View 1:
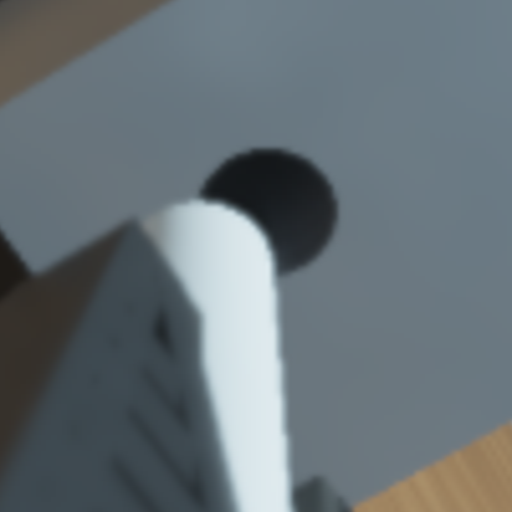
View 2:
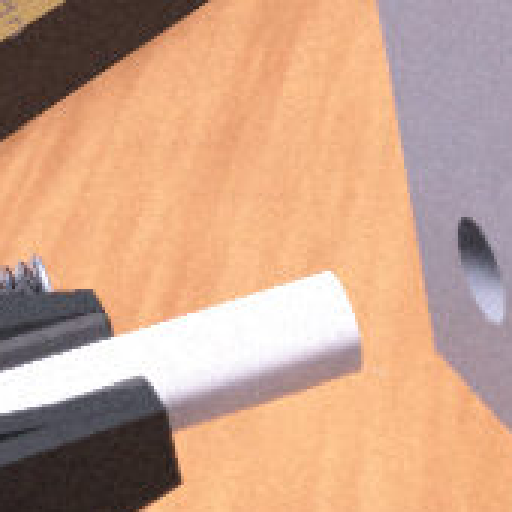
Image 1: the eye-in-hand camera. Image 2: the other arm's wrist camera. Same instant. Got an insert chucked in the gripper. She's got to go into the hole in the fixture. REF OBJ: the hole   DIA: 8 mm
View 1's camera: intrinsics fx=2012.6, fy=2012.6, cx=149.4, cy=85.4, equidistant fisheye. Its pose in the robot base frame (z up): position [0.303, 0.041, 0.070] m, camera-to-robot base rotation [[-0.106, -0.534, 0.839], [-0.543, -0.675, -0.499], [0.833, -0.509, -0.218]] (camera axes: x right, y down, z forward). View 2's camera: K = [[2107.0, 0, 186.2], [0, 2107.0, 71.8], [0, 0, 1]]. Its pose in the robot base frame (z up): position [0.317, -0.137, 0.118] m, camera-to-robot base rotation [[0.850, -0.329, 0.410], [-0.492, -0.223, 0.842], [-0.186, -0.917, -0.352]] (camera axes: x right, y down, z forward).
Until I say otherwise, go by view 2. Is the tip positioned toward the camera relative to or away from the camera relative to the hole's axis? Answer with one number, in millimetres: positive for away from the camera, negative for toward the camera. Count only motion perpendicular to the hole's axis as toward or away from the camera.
4.1
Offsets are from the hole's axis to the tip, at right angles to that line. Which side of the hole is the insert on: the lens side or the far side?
the far side
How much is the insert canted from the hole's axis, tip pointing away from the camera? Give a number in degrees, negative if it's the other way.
0.1
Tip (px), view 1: (196, 270)
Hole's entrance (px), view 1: (266, 213)
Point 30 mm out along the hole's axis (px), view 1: (286, 508)
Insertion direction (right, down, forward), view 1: [0.02, -0.36, 0.93]
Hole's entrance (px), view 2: (480, 269)
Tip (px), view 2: (342, 322)
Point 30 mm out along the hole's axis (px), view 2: (84, 394)
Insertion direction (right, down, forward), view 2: [0.94, -0.27, 0.20]
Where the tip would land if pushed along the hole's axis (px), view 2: (467, 283)
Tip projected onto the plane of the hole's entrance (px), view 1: (196, 191)
